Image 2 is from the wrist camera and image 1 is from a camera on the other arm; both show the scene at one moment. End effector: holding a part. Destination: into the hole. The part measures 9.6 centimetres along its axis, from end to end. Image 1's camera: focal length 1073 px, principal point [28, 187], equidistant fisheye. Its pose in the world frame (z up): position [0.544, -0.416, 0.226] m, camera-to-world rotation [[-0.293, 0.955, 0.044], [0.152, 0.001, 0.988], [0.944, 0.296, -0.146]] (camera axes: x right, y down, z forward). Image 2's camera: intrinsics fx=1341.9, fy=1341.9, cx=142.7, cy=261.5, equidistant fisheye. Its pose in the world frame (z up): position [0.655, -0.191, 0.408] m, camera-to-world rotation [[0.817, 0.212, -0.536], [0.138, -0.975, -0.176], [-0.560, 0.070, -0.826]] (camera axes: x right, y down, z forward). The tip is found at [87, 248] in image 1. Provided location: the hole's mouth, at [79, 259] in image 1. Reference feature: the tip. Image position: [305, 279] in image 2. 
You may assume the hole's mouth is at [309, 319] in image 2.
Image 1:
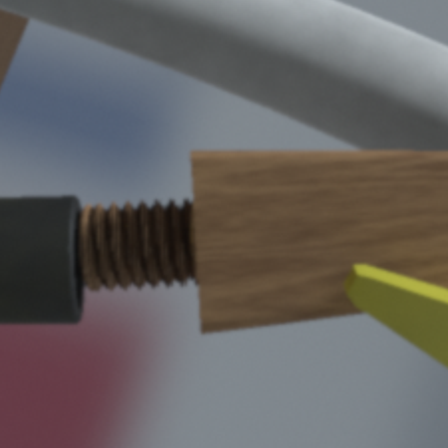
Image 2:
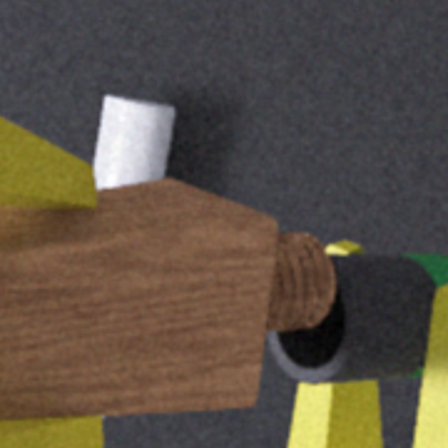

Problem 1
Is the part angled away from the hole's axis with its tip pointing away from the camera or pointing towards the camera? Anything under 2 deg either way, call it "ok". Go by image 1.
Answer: away
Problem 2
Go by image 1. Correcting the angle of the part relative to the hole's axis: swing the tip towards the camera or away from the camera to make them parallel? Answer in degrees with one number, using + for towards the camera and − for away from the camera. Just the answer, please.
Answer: 4.7
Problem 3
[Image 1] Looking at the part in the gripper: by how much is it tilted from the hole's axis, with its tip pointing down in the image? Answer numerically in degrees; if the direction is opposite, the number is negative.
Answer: 2.0
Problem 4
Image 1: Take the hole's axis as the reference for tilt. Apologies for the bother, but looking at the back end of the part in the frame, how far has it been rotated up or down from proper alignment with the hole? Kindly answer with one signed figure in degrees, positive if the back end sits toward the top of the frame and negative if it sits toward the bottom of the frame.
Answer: +2.0°
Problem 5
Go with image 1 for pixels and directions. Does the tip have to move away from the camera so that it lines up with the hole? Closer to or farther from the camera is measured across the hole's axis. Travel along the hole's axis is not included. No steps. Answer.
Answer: no
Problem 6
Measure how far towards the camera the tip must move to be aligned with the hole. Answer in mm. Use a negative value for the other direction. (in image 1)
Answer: 6.3
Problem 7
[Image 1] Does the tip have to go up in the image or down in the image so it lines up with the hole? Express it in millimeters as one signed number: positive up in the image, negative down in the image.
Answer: -2.0
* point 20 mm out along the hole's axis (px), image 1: [197, 257]
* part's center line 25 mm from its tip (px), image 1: [229, 239]
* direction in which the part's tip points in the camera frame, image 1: [-0.97, 0.07, 0.23]
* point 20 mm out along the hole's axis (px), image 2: [217, 322]
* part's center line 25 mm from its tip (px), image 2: [182, 291]
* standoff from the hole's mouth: 0.8 mm
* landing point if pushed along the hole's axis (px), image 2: [308, 279]
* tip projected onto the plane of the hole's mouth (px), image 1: [82, 248]
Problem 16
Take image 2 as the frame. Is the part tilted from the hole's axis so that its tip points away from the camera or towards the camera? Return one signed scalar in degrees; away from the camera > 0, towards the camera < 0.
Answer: -3.4
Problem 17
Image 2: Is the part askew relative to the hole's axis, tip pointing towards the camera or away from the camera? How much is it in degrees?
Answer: 3.4 deg towards
